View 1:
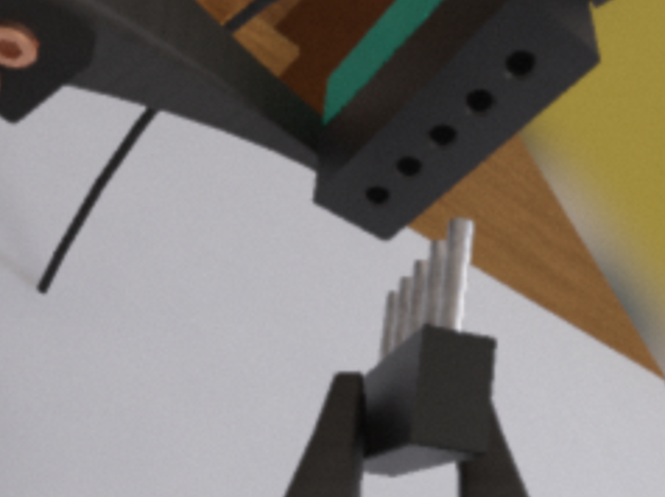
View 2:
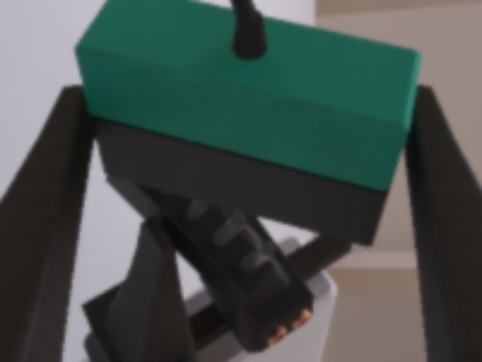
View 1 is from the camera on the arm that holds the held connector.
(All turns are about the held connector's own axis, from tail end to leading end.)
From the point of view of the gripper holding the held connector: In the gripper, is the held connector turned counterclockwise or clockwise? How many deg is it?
17° clockwise
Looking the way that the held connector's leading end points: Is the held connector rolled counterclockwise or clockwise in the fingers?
Clockwise
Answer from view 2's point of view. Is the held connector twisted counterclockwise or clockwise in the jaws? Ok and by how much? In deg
17° counterclockwise
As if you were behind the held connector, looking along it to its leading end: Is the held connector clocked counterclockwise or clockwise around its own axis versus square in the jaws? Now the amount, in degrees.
17° clockwise
